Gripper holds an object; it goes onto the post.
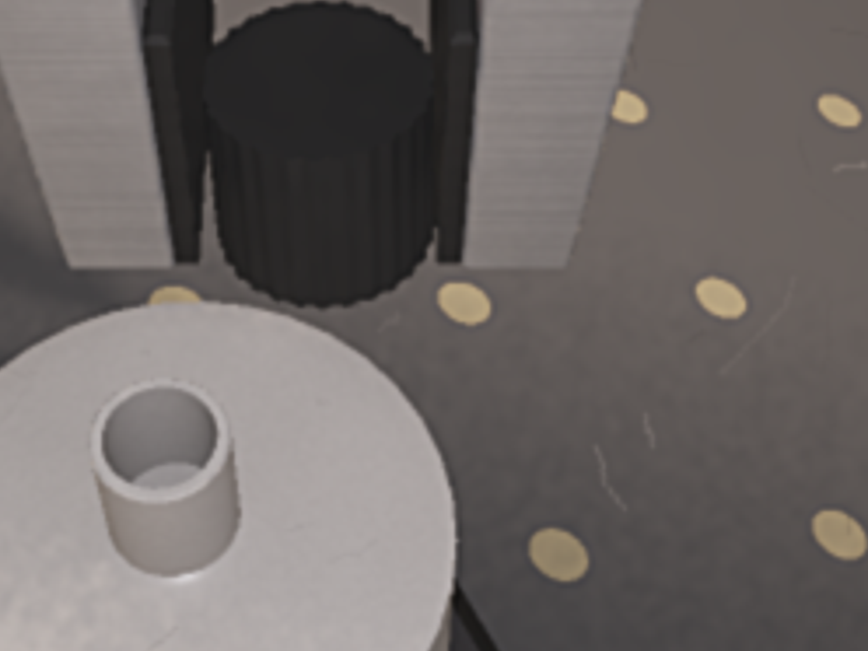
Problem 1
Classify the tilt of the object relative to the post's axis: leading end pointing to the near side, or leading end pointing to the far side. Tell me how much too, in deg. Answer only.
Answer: Near side, 6 degrees
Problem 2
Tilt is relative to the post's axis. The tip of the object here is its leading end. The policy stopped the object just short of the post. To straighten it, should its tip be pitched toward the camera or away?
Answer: Its tip should be pitched away from the camera.
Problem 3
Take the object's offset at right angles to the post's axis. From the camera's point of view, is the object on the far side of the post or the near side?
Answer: The far side
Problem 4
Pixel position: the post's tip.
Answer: [159, 436]
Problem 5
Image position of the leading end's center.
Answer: [326, 225]
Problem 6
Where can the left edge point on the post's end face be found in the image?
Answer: [87, 445]
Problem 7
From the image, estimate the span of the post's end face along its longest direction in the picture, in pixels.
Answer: 144 px
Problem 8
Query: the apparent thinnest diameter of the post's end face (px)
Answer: 123 px
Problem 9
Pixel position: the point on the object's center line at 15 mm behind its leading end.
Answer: [318, 86]
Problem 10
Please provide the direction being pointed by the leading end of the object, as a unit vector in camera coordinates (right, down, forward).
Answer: [0.04, 0.70, 0.72]
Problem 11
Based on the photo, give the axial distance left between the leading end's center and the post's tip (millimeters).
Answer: 15.7 mm
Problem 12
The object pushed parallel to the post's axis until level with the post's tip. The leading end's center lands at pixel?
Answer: [330, 335]
